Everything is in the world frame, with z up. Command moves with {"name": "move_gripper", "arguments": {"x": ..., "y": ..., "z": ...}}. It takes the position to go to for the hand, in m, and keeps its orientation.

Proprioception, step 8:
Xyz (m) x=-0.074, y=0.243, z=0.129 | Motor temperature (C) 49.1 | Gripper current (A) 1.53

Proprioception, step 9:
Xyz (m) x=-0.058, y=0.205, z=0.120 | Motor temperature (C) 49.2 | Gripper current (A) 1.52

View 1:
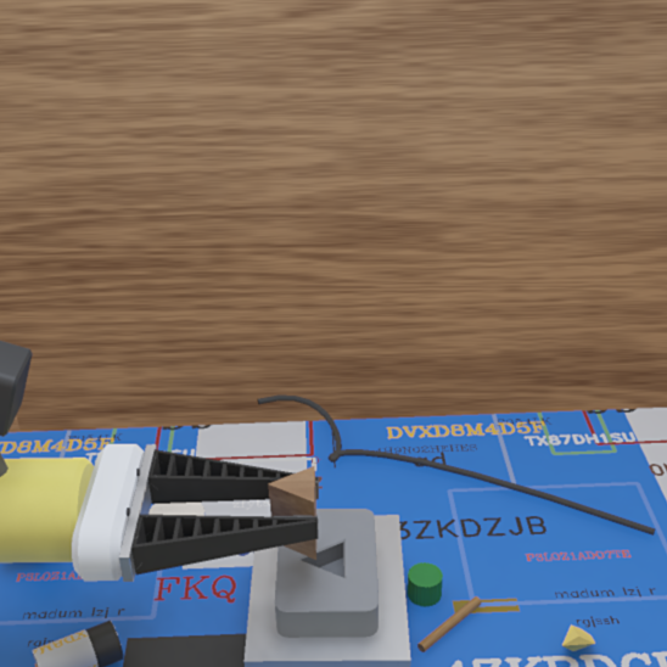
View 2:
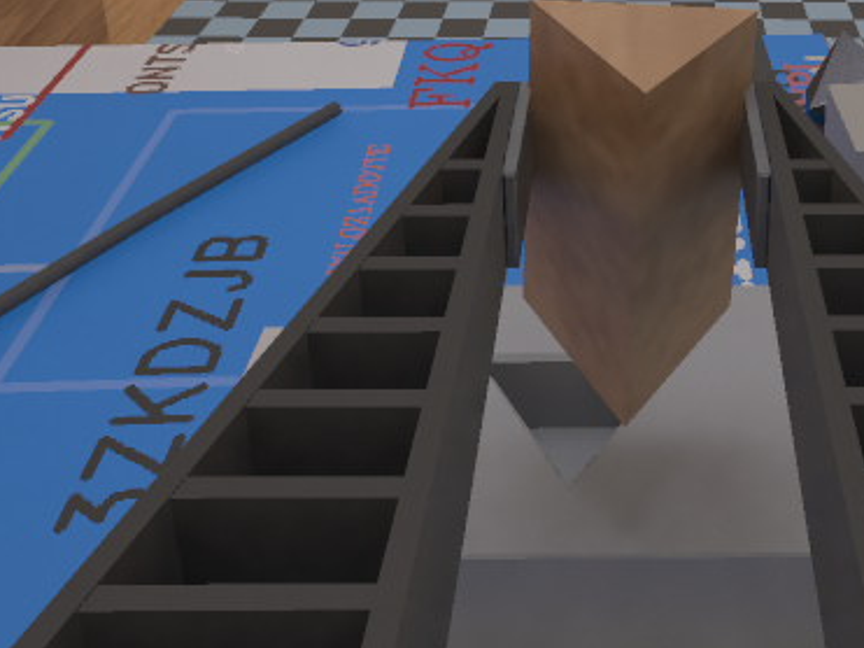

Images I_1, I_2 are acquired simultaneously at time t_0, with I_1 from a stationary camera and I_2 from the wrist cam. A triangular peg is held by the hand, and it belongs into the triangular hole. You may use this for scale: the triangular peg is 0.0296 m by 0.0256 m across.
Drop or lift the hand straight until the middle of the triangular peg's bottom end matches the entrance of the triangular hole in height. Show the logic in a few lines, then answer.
Now at x=-0.058, y=0.205, z=0.120
Move by x=0.000, y=0.000, z=-0.022
x: -0.058 + 0.000 = -0.058
y: 0.205 + 0.000 = 0.205
z: 0.120 - 0.022 = 0.098
=> {"name": "move_gripper", "arguments": {"x": -0.058, "y": 0.205, "z": 0.098}}
